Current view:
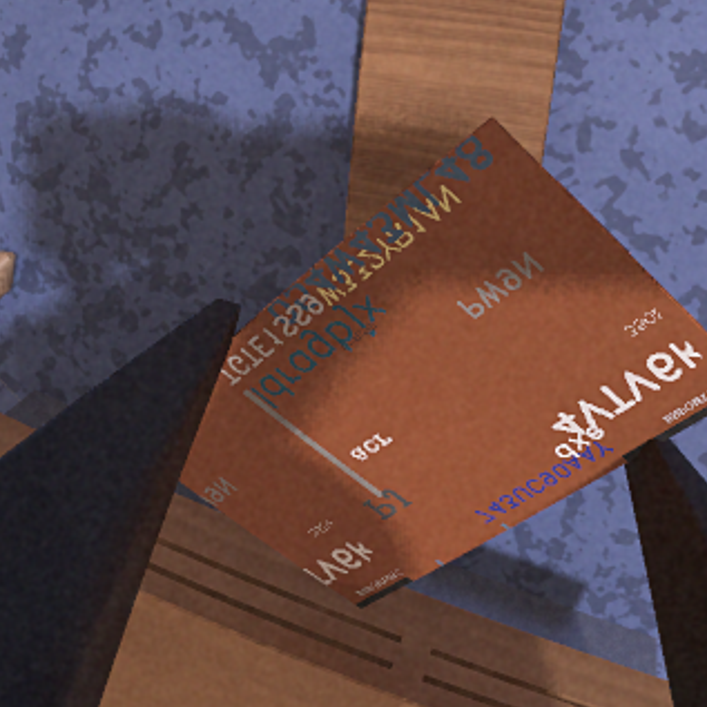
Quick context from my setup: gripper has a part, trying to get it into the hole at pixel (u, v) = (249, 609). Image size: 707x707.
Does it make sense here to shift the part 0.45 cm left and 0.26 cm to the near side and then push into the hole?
Not yet. That move goes the wrong way. Swing the part's tail end 27° left and 17° to the far side, pivoting on its leading end. Turn it 11° clockwise, as seen from its tail end. Move the part 0.45 cm right and 0.26 cm to the near side. Then guide it straight in.
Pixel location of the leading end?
[245, 527]
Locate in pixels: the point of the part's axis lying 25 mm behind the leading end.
[334, 467]
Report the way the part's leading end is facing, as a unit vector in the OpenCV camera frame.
[-0.73, 0.51, 0.46]
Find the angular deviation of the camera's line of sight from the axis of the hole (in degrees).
49
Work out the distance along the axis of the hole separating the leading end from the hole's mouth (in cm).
1.56
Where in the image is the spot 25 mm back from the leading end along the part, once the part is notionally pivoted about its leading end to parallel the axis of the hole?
[278, 407]
